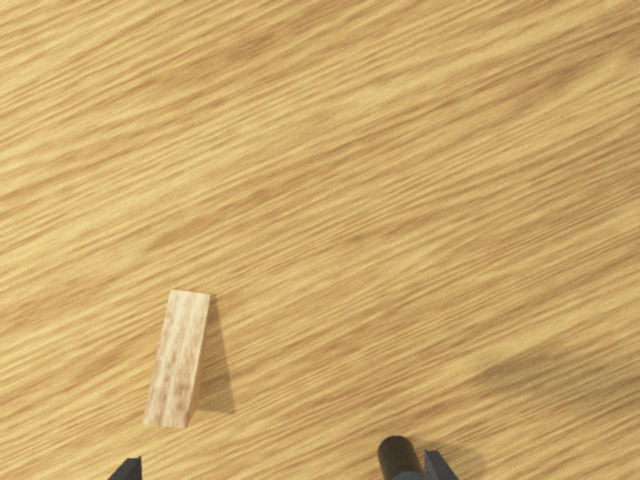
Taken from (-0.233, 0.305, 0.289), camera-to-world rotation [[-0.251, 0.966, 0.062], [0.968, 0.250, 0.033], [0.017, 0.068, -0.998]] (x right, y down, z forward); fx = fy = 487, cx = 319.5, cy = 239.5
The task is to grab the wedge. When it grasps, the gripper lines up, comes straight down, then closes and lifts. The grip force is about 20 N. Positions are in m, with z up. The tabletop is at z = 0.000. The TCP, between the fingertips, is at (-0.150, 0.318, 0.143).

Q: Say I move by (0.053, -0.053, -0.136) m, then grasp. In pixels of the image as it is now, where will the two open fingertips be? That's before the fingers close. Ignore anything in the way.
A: (114, 416) and (262, 412)

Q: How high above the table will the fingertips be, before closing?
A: 0.007 m

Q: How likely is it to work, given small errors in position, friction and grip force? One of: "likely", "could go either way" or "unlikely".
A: likely
